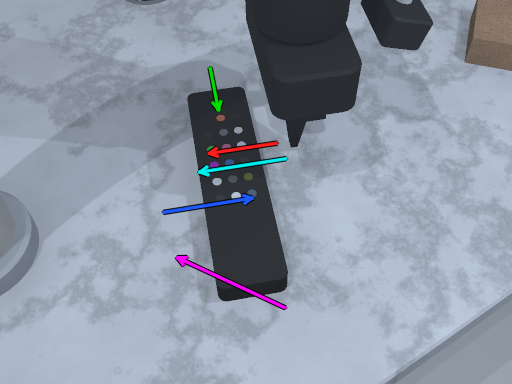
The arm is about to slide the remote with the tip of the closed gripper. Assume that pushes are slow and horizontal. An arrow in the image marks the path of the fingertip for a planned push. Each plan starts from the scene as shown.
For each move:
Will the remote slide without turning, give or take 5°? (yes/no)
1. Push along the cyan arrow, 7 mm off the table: no
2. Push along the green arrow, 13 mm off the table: yes
